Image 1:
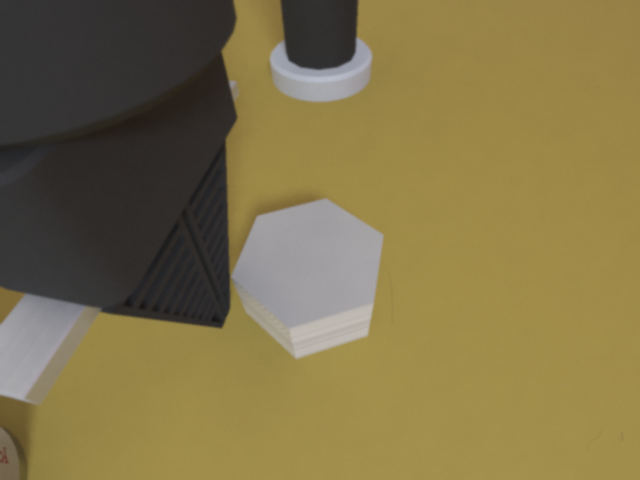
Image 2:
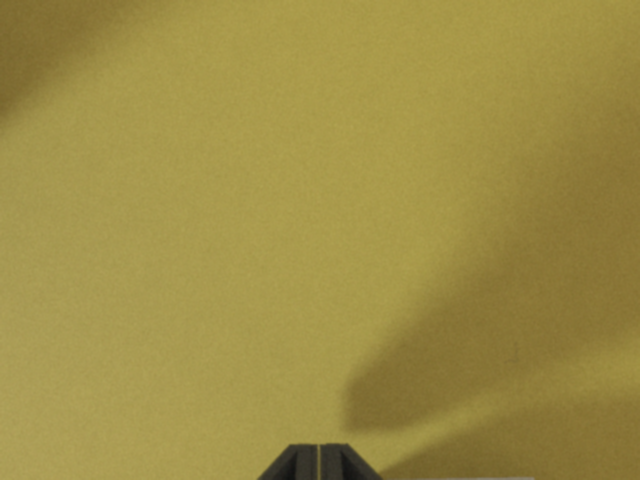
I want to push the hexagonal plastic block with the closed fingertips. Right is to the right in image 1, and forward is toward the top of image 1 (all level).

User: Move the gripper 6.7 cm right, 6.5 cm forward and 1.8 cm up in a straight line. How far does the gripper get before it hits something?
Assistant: About 0.6 cm
